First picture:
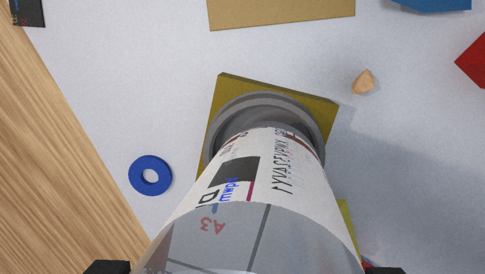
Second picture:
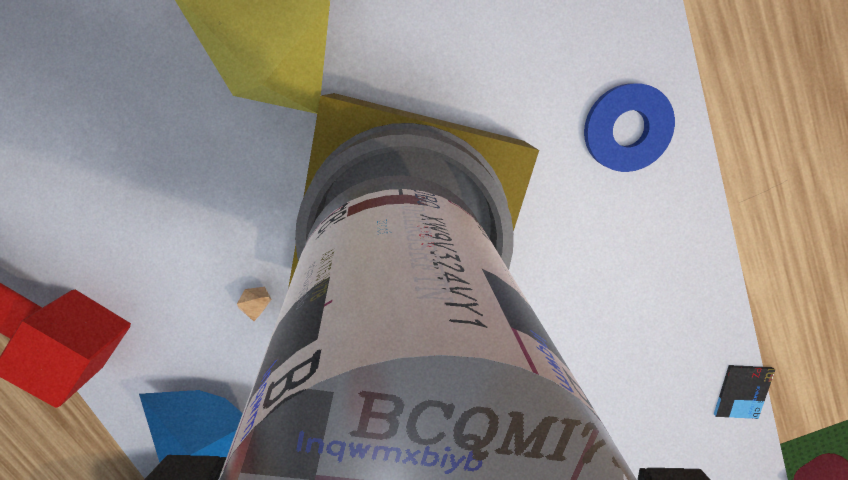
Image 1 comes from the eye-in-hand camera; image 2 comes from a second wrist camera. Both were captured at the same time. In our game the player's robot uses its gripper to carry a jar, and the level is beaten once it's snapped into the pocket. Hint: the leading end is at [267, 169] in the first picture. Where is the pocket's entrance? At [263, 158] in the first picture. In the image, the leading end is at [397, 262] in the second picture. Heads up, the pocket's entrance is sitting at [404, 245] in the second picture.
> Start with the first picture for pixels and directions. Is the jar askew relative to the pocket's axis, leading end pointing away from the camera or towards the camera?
away

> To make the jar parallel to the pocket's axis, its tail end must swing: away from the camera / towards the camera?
away

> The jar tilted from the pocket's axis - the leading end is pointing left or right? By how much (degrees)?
5° right

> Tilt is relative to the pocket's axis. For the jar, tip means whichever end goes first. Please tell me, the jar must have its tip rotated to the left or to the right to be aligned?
To the left.
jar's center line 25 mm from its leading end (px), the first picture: [265, 187]
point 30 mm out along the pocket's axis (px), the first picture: [265, 178]
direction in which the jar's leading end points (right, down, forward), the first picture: [0.14, -0.25, 0.96]
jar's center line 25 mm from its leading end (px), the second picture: [400, 297]
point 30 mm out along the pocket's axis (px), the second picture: [401, 277]
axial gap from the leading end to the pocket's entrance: 18 mm
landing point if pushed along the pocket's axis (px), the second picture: [399, 245]
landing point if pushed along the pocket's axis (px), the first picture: [266, 158]
